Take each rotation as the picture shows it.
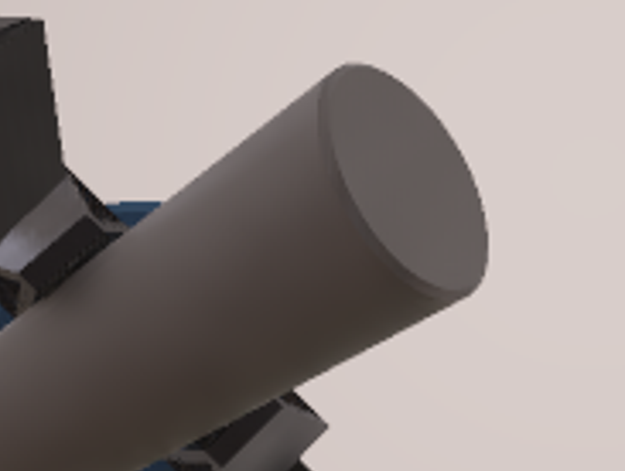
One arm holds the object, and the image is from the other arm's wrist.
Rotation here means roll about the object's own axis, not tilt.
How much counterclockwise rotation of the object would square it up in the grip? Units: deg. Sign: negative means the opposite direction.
+18
